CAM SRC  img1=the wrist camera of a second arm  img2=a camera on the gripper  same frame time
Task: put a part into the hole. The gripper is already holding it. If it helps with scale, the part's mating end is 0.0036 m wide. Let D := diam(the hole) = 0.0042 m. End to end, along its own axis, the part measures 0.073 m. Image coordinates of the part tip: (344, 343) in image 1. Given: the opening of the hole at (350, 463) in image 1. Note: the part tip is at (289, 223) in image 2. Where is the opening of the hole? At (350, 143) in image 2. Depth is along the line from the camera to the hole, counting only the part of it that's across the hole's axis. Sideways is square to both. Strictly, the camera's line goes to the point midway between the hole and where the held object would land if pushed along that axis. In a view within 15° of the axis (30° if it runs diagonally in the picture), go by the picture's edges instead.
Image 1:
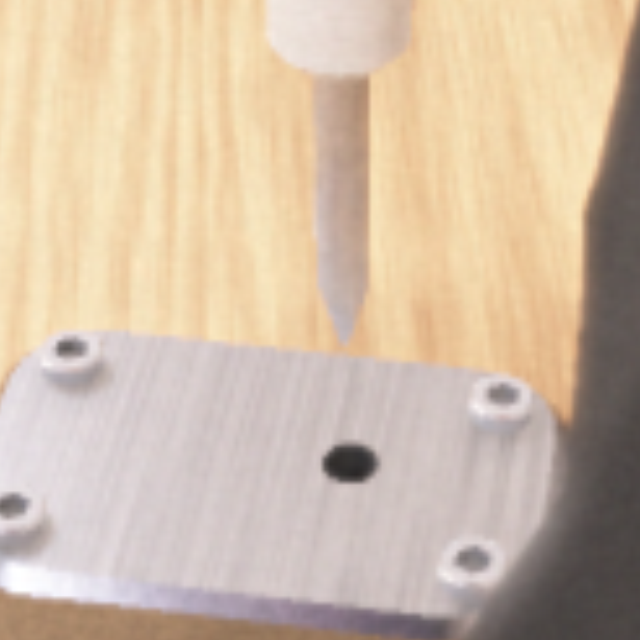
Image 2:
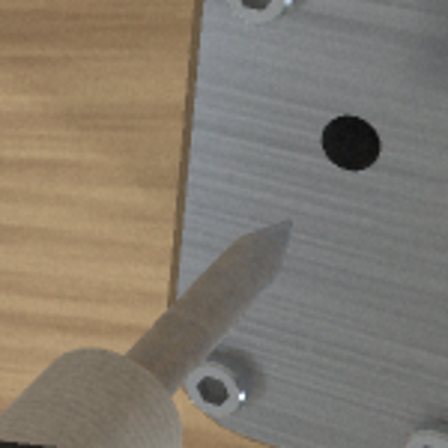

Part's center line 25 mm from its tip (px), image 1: (340, 43)
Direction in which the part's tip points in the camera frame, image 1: [0.00, 0.75, 0.66]
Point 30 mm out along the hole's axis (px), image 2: (157, 343)
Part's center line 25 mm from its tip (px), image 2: (115, 410)
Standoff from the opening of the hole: 12.2 mm
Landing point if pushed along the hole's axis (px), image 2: (360, 149)
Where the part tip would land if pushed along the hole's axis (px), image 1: (345, 469)

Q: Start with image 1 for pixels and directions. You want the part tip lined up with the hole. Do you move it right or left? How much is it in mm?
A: Right, 0.4 mm

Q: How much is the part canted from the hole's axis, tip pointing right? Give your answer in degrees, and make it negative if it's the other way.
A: 0.2

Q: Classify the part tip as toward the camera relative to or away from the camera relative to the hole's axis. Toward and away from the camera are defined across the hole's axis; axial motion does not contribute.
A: Toward

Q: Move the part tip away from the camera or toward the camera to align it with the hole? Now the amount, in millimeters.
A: Away, 0.7 mm
